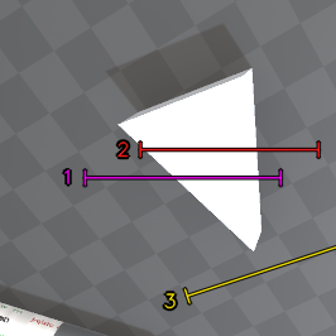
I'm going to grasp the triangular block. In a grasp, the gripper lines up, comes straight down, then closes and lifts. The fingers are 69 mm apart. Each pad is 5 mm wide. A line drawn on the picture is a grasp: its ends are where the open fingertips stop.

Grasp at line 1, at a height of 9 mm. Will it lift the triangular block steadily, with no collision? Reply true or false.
true
